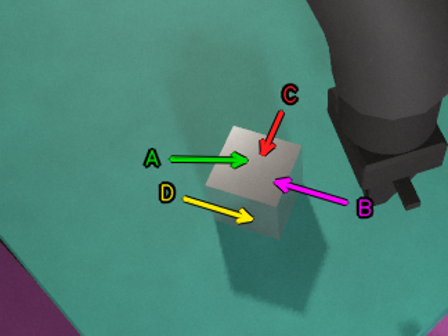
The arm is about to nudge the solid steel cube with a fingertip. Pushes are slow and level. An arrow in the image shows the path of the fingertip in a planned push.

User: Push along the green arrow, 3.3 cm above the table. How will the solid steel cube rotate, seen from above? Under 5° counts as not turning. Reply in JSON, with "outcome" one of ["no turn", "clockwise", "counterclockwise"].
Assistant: {"outcome": "clockwise"}
